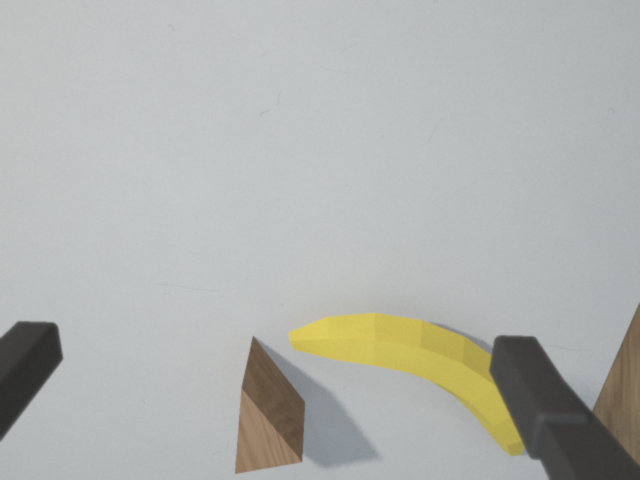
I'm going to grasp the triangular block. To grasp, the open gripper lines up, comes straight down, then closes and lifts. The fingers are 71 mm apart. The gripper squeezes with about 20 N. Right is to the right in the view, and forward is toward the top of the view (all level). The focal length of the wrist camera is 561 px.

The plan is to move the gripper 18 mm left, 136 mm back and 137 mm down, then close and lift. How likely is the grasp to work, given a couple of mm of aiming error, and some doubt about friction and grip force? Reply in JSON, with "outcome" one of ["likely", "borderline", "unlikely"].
{"outcome": "borderline"}

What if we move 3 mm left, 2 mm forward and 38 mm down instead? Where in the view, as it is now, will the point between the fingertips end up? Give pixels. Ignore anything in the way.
[278, 248]

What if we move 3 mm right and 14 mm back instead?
[298, 416]

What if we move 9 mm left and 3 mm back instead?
[221, 362]

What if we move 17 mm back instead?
[279, 428]

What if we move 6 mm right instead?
[315, 347]

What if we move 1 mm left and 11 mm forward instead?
[271, 286]
